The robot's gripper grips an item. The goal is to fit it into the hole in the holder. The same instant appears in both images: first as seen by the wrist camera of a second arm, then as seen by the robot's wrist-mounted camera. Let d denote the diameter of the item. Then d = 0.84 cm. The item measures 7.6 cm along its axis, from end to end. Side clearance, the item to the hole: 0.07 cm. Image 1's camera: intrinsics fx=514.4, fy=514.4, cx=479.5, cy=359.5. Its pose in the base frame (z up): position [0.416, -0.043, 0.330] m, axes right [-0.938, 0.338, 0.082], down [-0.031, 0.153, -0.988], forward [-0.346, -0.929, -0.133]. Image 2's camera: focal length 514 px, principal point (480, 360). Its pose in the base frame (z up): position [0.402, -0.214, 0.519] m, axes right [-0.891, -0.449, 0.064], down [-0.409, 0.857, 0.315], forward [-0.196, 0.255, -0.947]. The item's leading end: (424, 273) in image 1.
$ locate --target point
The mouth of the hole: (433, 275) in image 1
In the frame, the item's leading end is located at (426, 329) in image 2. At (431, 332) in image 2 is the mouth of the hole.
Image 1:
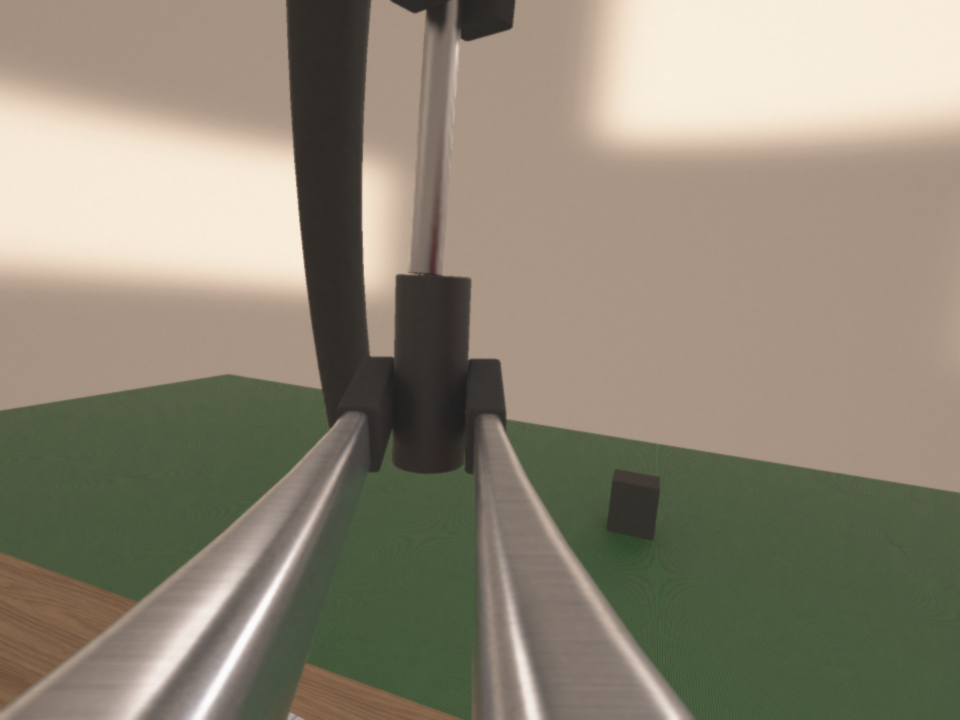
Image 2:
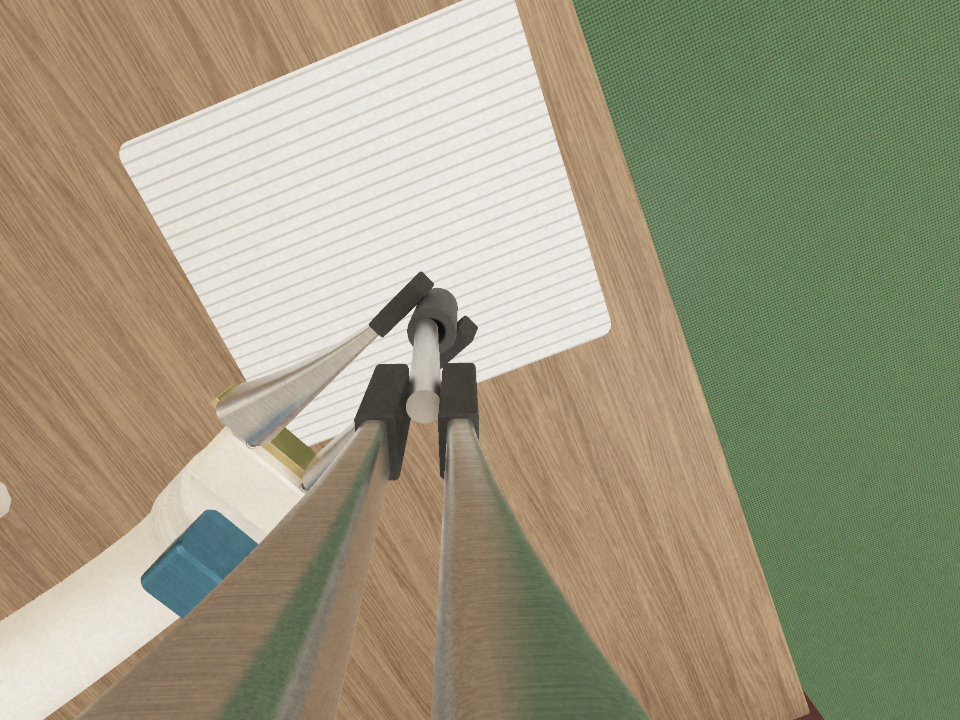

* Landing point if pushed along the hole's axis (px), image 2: (426, 329)
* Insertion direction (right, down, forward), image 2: [-0.03, -0.29, 0.96]
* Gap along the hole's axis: 0 mm
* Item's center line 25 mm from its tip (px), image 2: (426, 347)
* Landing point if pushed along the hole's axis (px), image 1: (424, 275)
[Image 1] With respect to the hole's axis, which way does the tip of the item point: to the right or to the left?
Left
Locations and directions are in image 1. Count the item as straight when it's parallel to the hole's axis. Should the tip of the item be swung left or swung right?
It should be swung right.
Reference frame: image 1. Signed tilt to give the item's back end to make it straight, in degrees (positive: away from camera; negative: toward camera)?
-2.1°
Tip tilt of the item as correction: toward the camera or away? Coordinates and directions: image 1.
As correction, the tip should be tilted 2.1° away from the camera.
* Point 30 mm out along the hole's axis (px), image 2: (426, 355)
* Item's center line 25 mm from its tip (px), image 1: (432, 168)
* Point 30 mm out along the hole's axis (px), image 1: (437, 147)
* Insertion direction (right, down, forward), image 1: [-0.04, 0.99, 0.14]
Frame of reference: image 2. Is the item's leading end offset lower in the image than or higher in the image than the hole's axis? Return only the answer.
Higher
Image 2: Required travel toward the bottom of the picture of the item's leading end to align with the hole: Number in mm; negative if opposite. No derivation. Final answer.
1
